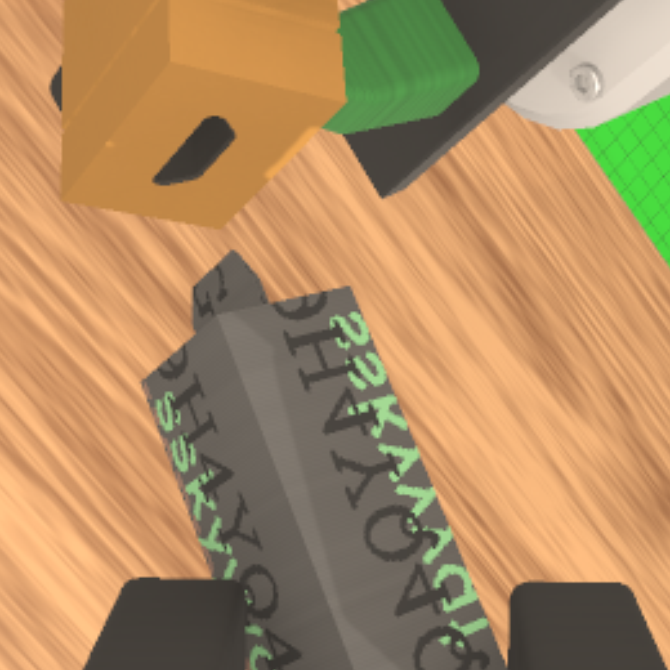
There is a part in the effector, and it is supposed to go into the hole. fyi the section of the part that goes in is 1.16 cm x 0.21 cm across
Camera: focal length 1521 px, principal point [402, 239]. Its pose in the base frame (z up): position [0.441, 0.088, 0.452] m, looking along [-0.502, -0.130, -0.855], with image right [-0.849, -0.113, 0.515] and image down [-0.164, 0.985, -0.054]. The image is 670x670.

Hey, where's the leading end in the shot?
[218, 267]

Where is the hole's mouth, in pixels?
[197, 154]

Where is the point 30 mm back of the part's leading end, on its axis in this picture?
[345, 593]

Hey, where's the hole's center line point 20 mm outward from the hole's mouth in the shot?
[204, 353]

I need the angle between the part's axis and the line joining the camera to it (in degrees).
75 deg

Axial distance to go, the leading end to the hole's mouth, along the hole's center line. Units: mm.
13 mm

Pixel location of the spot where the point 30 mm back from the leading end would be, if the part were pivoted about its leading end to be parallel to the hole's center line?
[231, 610]

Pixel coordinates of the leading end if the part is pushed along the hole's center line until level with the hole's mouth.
[213, 138]

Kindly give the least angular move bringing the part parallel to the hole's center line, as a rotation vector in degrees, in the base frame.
[0, 8, -19]

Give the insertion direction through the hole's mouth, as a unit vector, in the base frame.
[0.00, -0.93, -0.38]

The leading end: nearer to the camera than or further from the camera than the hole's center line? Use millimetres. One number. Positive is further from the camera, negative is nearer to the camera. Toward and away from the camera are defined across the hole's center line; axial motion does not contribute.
-3

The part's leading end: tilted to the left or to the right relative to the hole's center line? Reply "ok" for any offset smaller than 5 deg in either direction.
left

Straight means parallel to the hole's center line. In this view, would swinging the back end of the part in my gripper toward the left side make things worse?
No

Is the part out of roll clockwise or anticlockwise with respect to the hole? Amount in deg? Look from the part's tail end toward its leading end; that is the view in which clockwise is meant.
clockwise, 1 deg

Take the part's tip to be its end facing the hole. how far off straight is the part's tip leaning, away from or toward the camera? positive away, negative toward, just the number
-9°

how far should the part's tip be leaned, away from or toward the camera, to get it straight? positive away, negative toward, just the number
+9°

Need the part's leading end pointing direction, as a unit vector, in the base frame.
[0.35, -0.87, -0.35]

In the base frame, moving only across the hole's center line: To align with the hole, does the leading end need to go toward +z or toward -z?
-z
